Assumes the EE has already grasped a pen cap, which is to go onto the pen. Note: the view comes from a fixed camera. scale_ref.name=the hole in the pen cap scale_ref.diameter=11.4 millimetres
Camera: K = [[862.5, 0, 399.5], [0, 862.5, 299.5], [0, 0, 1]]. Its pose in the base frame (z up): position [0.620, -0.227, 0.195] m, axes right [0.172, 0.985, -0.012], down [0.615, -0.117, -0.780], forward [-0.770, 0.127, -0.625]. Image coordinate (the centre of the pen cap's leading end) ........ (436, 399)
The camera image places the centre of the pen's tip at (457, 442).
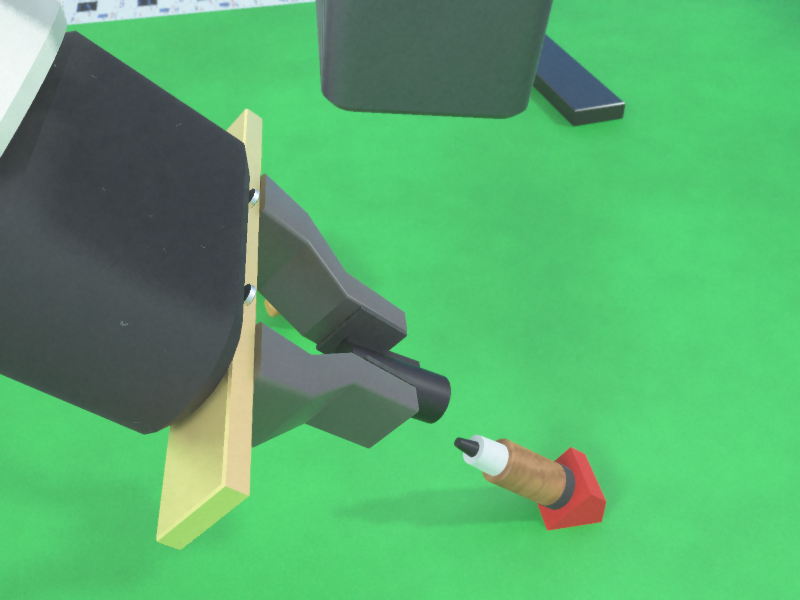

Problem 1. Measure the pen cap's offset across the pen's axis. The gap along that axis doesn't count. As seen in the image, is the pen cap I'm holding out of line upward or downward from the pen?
upward
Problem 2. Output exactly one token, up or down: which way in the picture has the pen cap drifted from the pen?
up
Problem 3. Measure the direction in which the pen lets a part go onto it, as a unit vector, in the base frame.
[0.00, 0.76, -0.64]
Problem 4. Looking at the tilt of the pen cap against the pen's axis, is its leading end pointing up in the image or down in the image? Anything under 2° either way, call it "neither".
up
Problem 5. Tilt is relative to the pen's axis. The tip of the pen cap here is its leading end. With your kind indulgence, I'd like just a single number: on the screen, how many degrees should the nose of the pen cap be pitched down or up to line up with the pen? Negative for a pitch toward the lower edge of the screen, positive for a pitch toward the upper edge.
-6°
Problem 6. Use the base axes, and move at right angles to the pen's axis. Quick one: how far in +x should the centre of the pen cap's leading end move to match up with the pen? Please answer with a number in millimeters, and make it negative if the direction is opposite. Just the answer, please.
-4.5
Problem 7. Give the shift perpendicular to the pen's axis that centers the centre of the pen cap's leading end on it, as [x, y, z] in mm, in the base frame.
[-4.5, -8.4, -10.0]
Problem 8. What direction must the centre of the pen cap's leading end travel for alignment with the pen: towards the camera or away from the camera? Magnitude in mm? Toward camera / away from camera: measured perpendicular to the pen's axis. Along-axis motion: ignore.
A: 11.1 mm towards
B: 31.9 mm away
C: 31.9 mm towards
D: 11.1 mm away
D
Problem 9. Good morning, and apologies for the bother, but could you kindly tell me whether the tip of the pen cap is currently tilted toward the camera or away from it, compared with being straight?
Toward
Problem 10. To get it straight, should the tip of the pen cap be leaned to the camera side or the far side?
Lean it 4° to the far side.
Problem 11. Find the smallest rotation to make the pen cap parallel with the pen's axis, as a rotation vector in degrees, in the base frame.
[-7, 0, 0]
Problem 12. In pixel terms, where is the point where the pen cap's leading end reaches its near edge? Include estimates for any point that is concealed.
(448, 405)
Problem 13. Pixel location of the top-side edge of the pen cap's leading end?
(445, 376)
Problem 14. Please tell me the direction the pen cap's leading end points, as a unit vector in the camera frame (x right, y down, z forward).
[0.83, 0.33, 0.45]
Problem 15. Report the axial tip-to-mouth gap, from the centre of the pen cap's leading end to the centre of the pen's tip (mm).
20.9 mm
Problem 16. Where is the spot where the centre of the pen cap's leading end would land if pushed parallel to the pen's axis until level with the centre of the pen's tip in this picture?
(491, 425)
